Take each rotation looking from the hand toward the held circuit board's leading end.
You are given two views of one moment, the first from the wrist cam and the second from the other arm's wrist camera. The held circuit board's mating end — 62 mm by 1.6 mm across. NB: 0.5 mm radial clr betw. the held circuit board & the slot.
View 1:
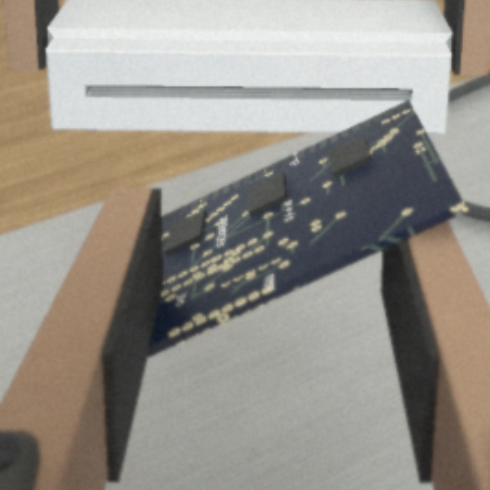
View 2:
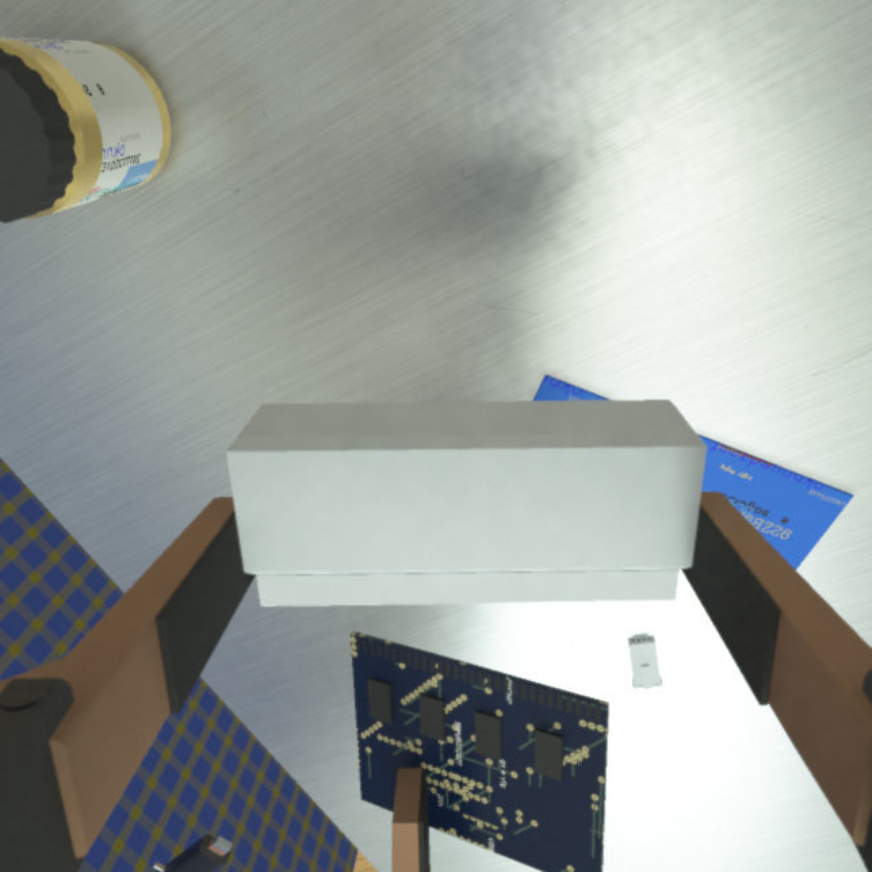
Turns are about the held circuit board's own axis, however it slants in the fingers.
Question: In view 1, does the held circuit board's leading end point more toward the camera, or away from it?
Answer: Away
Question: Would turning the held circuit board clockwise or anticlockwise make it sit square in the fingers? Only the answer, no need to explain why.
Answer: Clockwise
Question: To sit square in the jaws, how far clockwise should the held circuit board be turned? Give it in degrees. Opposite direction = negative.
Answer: 27
